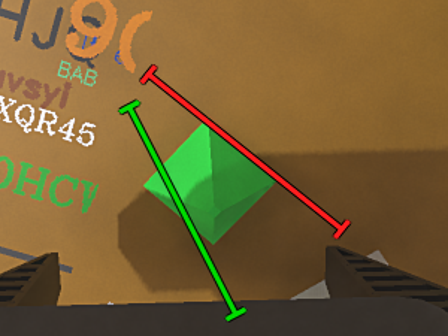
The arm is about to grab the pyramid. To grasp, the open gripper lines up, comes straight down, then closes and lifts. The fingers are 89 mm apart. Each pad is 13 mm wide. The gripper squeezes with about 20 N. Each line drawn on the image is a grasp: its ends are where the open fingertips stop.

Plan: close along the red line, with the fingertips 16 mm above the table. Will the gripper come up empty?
Yes.
